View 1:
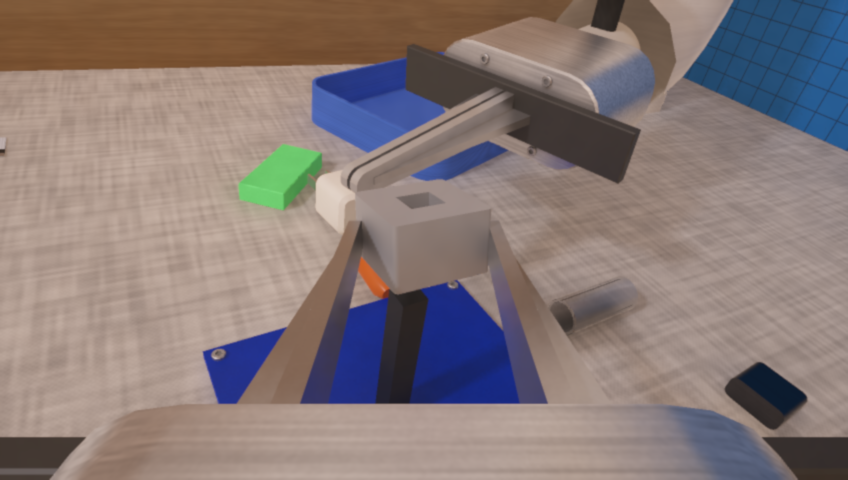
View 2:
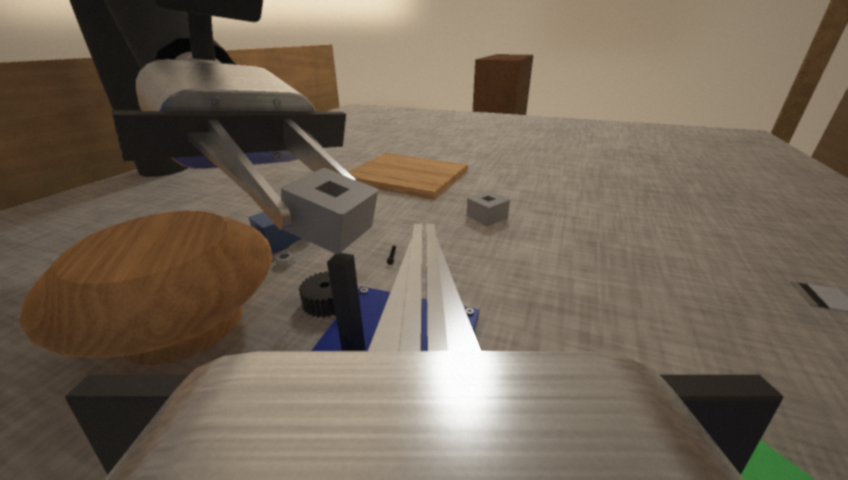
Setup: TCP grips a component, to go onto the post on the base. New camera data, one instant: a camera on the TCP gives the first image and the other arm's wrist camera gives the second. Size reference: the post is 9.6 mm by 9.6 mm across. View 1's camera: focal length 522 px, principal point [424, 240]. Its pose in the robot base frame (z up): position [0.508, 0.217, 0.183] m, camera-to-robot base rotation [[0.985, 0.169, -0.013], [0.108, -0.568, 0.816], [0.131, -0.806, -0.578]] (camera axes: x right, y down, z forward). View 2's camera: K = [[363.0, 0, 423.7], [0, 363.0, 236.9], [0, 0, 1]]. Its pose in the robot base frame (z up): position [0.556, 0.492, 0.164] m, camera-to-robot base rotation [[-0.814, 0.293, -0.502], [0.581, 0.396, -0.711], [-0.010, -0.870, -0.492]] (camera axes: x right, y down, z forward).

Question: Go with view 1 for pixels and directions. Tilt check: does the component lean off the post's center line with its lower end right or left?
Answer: Right
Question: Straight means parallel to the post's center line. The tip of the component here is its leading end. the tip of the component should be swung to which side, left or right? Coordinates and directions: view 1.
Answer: left
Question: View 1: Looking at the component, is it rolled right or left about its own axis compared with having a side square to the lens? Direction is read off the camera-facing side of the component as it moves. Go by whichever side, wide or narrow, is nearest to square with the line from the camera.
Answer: Right
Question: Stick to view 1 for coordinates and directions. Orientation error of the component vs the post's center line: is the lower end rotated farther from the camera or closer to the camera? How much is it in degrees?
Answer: Closer, 11°
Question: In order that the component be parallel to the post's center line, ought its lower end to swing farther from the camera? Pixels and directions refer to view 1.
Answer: Yes
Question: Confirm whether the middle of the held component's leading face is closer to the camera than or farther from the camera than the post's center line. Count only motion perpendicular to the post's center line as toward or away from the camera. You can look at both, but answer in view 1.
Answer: Closer
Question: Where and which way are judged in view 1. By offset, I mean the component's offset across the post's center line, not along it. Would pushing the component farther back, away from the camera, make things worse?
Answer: No
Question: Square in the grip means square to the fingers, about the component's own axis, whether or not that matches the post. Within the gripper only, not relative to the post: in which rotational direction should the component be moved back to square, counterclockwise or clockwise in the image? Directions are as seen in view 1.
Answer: Clockwise
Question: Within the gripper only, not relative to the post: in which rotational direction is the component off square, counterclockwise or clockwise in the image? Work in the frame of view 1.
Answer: Counterclockwise
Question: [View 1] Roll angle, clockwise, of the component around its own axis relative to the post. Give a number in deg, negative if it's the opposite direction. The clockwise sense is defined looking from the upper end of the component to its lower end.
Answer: +5
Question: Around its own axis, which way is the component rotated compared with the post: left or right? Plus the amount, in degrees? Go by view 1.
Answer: Left, 5°
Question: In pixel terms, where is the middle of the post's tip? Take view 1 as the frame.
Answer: [408, 293]
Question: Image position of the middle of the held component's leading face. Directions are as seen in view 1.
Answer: [420, 262]
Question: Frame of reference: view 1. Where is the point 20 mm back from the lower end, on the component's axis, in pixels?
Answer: [420, 200]
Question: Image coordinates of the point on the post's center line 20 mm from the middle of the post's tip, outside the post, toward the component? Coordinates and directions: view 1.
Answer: [416, 245]
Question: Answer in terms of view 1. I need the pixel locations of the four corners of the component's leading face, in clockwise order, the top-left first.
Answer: [356, 252], [441, 235], [489, 272], [395, 295]
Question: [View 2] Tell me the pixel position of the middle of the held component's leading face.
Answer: [328, 227]
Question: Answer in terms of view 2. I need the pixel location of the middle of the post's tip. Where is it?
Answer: [340, 258]
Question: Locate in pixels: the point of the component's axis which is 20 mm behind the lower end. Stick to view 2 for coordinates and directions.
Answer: [332, 189]
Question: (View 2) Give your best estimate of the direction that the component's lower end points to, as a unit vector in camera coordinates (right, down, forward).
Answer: [-0.22, 0.82, 0.53]
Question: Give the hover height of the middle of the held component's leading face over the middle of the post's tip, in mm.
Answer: 16.4 mm
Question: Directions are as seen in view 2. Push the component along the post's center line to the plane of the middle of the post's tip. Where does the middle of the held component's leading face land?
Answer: [333, 256]
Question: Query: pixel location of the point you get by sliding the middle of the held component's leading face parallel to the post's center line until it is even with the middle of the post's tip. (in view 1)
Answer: [414, 301]
